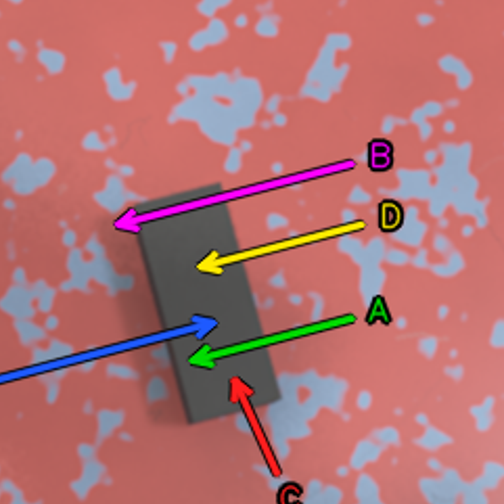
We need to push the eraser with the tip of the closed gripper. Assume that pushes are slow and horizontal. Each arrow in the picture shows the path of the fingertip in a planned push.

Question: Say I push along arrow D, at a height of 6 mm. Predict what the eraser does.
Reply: It slides, and turns counterclockwise by about 35° (seen from above).
